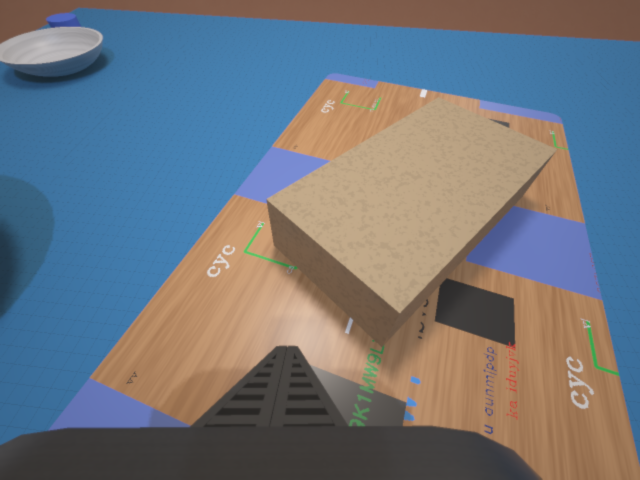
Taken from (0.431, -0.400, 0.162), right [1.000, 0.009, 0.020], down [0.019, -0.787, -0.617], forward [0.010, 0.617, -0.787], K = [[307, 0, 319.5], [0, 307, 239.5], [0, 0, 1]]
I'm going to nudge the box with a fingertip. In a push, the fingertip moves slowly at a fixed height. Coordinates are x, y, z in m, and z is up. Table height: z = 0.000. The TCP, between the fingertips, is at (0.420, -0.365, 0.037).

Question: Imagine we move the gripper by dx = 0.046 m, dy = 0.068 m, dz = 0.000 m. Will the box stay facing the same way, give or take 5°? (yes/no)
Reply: yes
